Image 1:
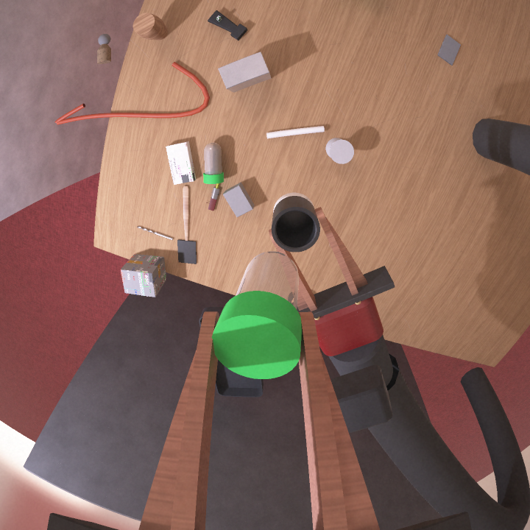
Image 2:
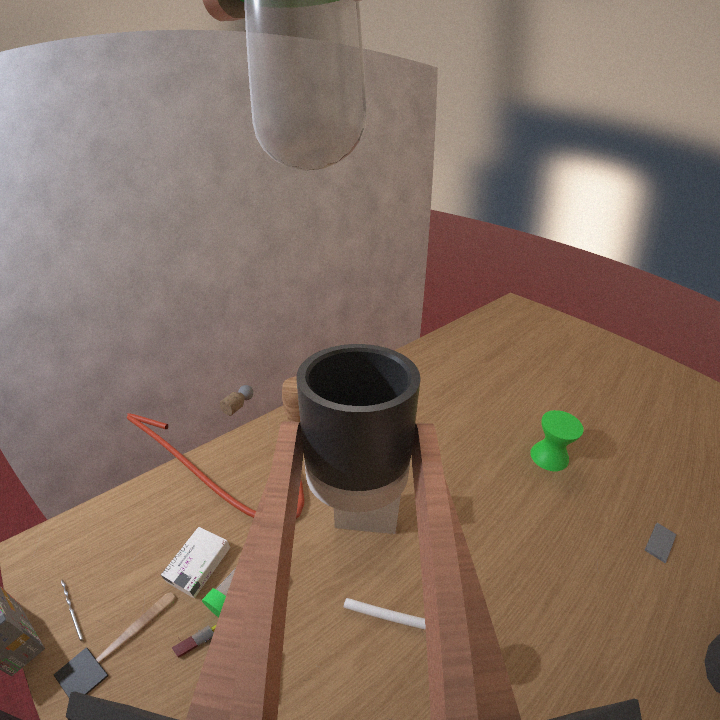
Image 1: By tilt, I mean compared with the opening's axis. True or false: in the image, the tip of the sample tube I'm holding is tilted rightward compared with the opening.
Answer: True

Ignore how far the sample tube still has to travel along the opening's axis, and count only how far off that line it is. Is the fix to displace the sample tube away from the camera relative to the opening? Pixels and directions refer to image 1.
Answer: Yes

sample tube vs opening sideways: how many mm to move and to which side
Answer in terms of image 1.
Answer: 11.1 mm, right

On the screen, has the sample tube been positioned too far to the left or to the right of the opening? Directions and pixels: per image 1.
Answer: It has been positioned too far to the left.

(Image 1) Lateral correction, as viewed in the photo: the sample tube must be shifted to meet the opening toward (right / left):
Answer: Right
